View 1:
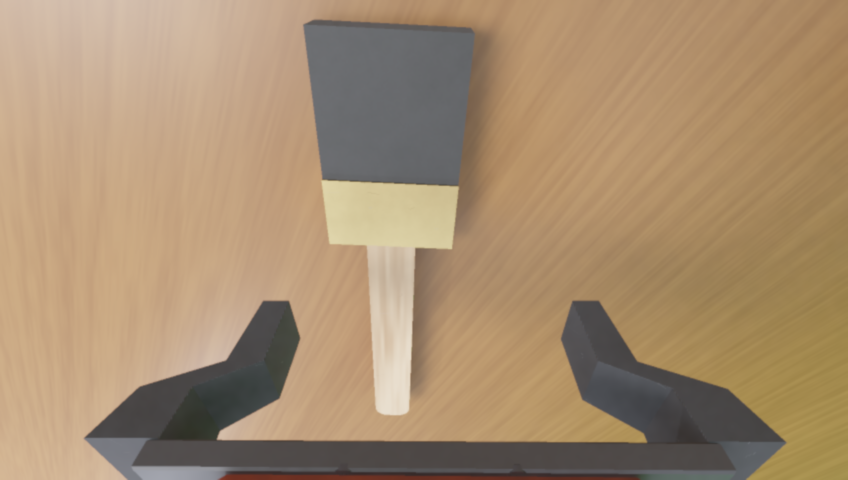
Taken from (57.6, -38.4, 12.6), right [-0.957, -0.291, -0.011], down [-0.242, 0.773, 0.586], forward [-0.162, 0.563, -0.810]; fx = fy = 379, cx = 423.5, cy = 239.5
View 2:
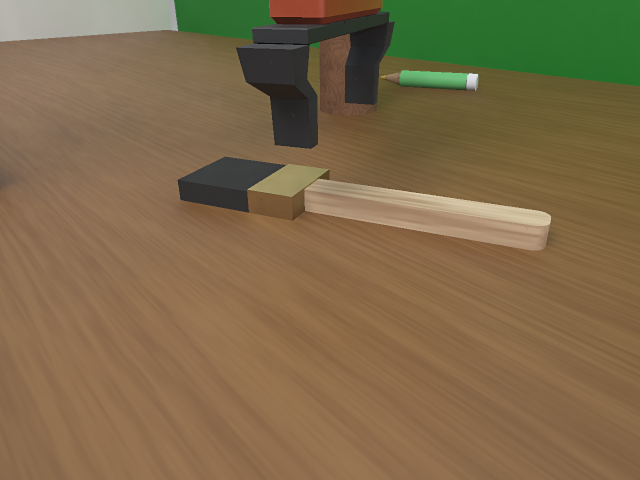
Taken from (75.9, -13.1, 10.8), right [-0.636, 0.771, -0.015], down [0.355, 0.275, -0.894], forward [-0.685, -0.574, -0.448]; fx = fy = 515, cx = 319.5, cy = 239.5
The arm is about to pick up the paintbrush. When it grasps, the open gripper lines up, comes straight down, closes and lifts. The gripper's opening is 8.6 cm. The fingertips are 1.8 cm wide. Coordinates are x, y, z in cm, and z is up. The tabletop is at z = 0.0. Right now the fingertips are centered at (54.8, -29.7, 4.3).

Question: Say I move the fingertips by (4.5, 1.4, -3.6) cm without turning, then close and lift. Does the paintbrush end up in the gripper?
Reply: No.
